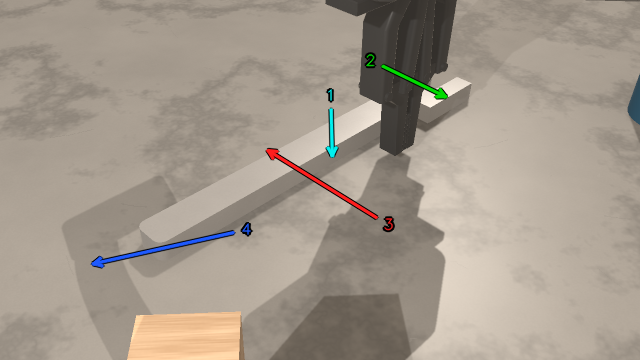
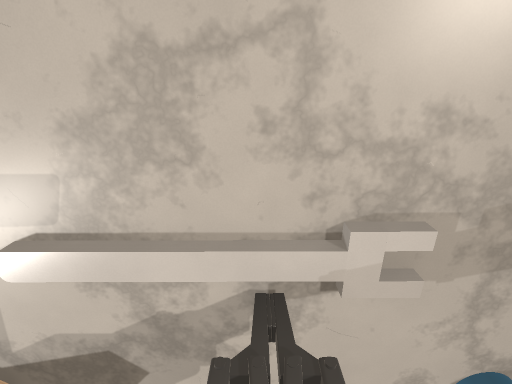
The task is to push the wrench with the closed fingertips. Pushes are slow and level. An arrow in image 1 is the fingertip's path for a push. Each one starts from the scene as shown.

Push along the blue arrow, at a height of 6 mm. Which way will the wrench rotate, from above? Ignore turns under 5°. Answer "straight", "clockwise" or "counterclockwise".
straight

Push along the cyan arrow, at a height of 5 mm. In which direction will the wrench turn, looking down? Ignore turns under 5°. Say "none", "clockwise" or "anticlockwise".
none
